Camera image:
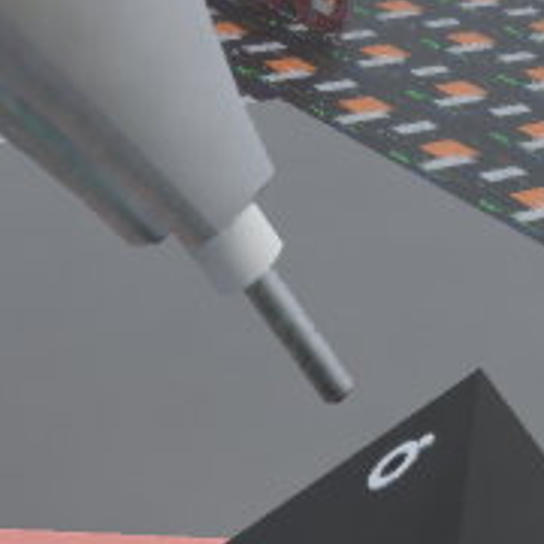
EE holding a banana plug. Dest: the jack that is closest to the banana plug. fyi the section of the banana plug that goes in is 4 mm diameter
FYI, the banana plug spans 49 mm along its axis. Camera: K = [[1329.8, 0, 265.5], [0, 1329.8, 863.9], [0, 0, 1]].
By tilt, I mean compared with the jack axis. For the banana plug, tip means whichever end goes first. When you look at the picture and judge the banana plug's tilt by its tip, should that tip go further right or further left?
The tip should go further right.
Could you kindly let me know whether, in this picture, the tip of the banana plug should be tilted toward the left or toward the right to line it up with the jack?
The tip should be tilted toward the right.
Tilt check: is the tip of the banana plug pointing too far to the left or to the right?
left
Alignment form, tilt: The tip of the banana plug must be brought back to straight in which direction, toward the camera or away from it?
The tip must be brought back 8° toward the camera.
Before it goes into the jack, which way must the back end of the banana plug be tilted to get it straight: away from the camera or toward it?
The back end must be tilted 8° away from the camera.
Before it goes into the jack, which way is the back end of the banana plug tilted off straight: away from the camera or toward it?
The back end is tilted 8° toward the camera.
